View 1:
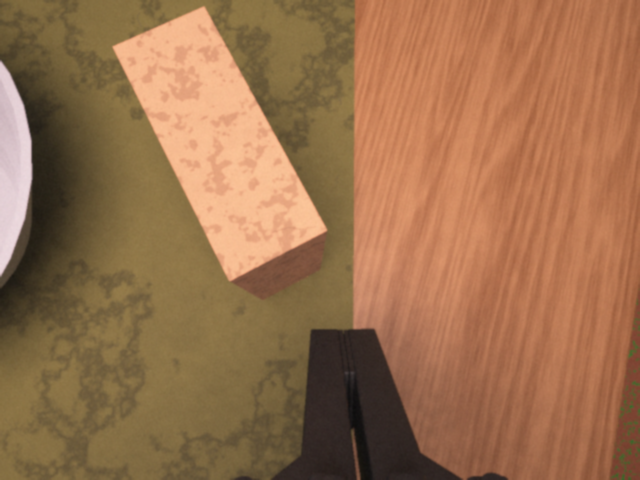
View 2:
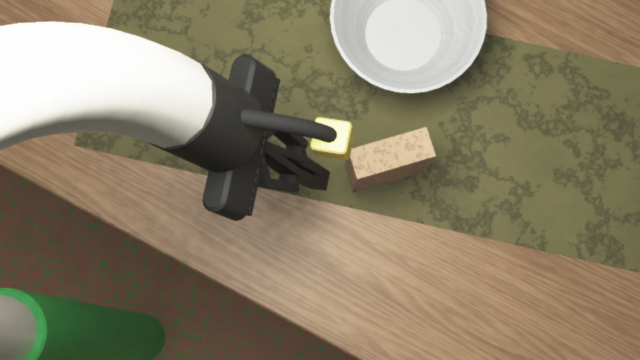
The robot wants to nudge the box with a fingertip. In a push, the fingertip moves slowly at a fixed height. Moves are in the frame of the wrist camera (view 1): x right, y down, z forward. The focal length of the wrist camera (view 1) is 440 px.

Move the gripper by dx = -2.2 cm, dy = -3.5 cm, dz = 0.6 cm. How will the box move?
It slides along with almost no turn.

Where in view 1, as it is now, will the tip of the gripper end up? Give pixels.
(274, 239)

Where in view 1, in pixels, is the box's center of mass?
(239, 182)
